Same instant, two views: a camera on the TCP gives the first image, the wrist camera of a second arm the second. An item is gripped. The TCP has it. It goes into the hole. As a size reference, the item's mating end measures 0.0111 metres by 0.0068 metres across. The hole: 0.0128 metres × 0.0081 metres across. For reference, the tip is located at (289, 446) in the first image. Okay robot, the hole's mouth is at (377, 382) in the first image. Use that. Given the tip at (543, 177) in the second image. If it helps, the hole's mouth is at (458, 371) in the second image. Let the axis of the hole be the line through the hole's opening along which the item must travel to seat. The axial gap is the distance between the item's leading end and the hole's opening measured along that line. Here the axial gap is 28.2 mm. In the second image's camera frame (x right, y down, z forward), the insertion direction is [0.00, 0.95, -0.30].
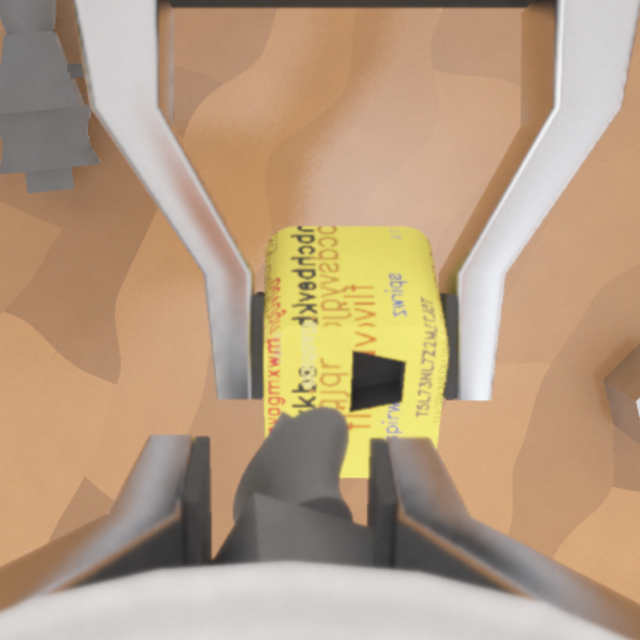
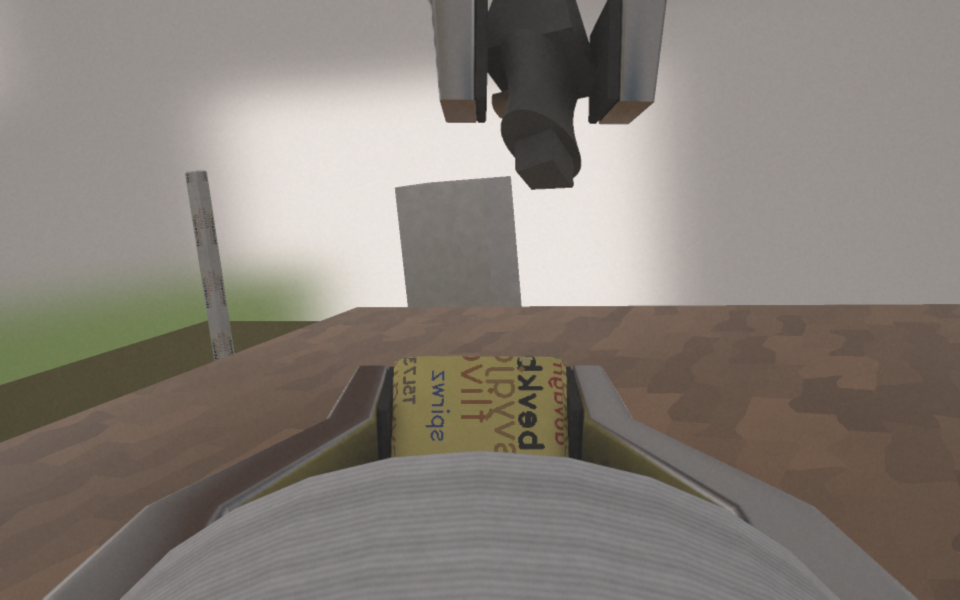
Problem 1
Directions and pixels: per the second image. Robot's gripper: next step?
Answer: Twist the item 23° counterclockwise, as seen from its tail end. Shift the item 13.9 mm left and 14.2 mm away from the camera. Then push it straight in.
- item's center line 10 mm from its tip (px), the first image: (288, 506)
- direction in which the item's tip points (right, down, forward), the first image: [0.01, -0.64, 0.76]
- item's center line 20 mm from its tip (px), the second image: (541, 69)
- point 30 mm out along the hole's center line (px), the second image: (460, 205)
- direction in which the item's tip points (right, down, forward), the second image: [-0.01, 0.95, -0.30]
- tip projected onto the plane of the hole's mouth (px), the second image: (547, 350)
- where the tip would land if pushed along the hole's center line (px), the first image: (288, 306)
